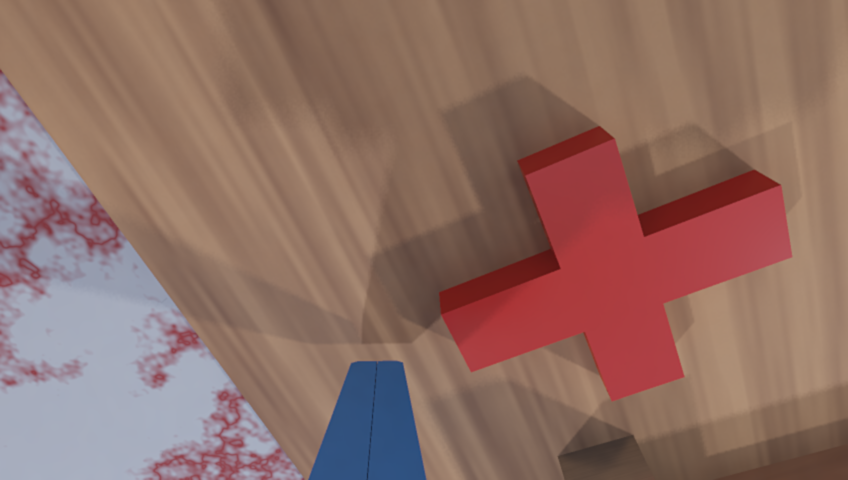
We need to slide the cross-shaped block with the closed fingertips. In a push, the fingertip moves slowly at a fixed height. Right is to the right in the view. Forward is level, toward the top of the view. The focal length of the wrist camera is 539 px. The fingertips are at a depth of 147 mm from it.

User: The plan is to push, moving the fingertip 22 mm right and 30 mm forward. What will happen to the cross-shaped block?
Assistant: It slides, and turns clockwise by about 15° (seen from above).

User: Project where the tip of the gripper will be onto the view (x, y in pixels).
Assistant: [461, 270]

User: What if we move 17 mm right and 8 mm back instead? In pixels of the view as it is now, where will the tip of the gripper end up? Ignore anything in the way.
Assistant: [439, 385]
